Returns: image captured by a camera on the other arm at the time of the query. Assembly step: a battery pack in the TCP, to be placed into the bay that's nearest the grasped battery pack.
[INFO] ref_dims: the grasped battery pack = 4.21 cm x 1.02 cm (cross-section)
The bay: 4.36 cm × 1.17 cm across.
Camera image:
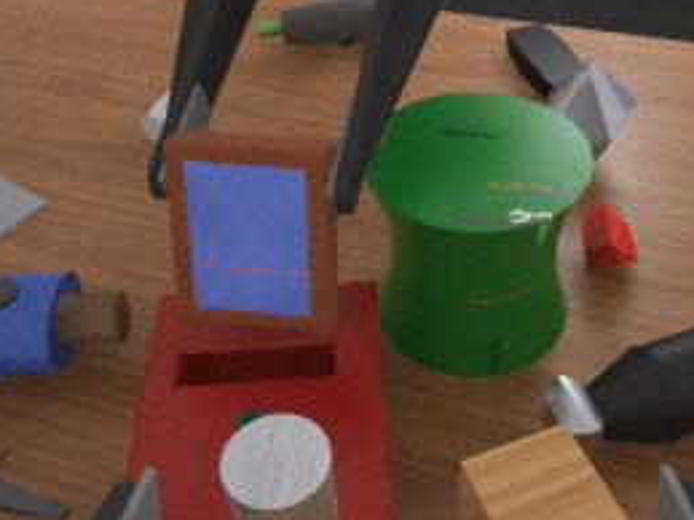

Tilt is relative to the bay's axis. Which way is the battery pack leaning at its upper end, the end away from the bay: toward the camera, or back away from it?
Back away from it
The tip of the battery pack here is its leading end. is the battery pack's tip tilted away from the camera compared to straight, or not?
no
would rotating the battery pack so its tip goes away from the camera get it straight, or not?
yes
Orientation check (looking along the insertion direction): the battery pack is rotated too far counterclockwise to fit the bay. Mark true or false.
False
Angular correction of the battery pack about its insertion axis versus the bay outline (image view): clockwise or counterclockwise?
counterclockwise
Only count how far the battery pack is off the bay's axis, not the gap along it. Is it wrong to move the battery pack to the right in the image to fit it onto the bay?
Yes
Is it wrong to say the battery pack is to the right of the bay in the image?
No
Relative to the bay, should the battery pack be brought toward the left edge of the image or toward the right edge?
It should be brought toward the left edge.
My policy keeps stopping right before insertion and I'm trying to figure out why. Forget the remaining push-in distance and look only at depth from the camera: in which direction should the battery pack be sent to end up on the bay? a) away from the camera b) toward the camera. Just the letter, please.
b
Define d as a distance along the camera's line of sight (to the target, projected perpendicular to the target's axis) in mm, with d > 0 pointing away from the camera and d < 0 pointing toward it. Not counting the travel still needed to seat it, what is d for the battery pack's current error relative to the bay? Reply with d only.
4.2
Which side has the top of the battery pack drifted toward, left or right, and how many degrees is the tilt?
Right, 7°
